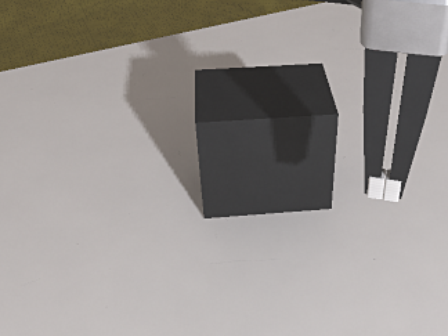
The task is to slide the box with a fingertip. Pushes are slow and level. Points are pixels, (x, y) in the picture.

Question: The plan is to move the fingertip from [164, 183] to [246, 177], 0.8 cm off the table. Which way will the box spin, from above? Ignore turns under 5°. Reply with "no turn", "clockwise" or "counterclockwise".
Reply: no turn
